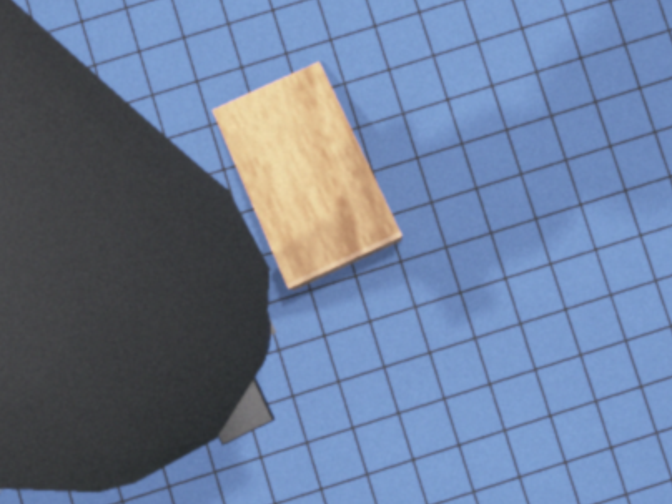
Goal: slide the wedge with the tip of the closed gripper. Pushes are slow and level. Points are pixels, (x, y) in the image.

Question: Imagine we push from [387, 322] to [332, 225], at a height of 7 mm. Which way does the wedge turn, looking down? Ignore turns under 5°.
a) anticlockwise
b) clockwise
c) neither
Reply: c

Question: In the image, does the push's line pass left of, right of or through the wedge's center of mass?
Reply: Through it

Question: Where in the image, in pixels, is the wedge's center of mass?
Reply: [316, 197]

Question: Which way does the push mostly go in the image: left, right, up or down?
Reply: up
